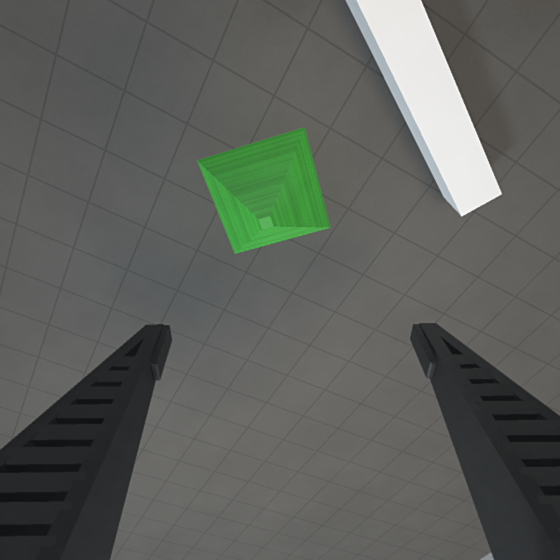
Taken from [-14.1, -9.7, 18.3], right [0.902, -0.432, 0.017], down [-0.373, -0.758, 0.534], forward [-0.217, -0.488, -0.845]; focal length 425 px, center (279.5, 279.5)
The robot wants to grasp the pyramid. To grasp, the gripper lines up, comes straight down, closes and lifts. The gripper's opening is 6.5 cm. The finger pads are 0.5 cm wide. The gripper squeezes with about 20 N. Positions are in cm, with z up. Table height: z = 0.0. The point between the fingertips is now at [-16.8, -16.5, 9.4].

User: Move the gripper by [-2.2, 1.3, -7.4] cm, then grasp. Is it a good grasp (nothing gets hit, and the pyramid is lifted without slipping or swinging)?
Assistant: No.
